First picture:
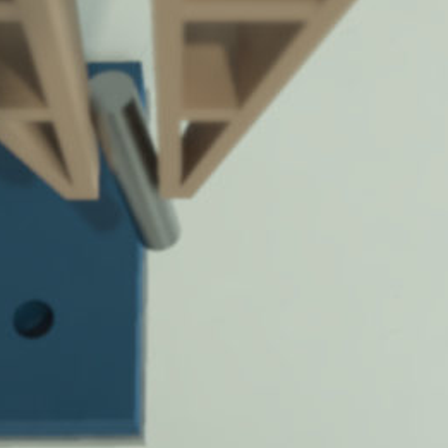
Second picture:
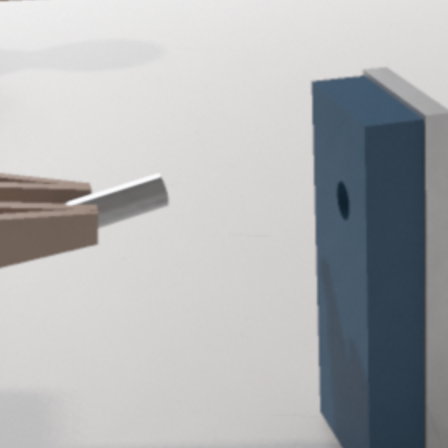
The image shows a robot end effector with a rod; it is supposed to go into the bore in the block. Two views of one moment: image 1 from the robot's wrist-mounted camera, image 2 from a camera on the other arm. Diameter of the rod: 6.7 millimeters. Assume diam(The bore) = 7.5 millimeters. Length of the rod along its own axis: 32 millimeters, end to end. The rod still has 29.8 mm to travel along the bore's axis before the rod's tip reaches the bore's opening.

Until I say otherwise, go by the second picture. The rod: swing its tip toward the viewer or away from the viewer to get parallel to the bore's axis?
Toward
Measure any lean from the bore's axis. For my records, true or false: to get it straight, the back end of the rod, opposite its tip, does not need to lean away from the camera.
False
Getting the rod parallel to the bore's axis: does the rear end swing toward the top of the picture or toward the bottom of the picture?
Up
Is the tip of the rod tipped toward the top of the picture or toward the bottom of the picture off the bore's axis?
Up
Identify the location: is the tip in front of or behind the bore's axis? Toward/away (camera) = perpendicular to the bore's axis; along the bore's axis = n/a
Behind
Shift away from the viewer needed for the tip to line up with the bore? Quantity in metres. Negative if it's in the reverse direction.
-0.0234
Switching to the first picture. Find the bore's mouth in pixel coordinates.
(33, 319)
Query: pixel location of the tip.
(159, 232)
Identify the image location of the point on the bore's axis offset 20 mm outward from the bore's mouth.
(10, 275)
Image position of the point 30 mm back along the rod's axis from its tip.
(111, 100)
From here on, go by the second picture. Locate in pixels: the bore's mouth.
(343, 200)
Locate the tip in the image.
(162, 190)
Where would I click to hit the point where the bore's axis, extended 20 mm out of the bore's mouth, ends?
(239, 214)
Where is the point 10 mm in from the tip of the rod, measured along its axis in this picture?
(115, 205)
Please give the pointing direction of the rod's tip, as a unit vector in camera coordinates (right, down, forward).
[0.90, -0.27, 0.35]
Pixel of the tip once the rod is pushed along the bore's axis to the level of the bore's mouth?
(305, 171)
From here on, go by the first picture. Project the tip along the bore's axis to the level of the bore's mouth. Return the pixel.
(169, 304)
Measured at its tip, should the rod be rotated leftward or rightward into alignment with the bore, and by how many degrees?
Leftward, 5°
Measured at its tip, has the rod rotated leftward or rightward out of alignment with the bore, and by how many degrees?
Rightward, 5°
